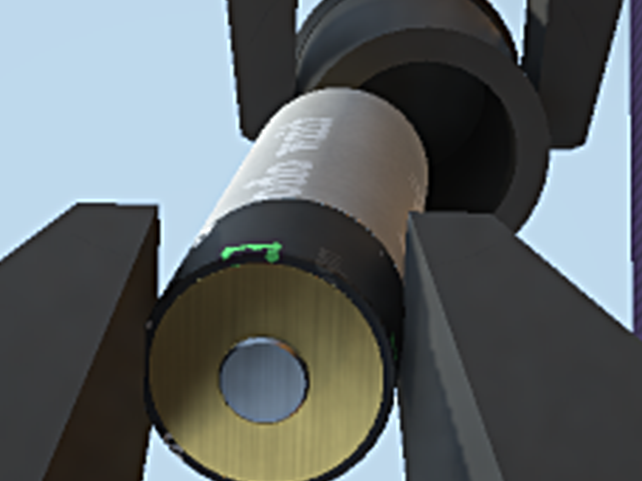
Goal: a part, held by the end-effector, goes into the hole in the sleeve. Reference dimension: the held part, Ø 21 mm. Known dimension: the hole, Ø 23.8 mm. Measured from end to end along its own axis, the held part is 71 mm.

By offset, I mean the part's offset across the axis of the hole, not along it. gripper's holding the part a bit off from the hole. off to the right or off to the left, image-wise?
to the left

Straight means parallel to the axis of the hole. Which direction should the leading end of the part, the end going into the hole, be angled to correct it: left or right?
left
